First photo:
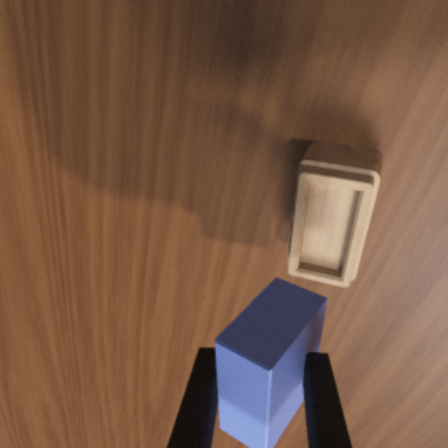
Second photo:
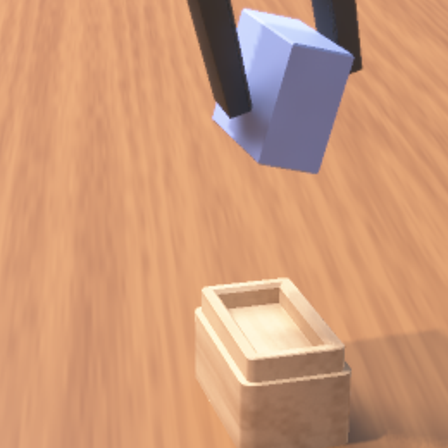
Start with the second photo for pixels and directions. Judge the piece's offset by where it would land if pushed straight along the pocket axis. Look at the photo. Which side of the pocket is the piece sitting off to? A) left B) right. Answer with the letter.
A
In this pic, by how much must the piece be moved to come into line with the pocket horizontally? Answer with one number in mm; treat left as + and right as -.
-3 mm
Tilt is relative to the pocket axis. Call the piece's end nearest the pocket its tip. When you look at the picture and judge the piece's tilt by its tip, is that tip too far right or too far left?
The tip is too far left.
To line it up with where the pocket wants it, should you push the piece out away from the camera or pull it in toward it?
Pull in
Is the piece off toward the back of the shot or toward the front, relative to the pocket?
Toward the back
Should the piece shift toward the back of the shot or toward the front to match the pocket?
Toward the front
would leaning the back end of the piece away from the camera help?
no
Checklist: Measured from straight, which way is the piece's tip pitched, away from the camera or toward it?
The tip is pitched 5° toward the camera.
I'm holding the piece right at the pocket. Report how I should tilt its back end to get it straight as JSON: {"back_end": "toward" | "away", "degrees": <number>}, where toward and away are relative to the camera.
{"back_end": "toward", "degrees": 5}
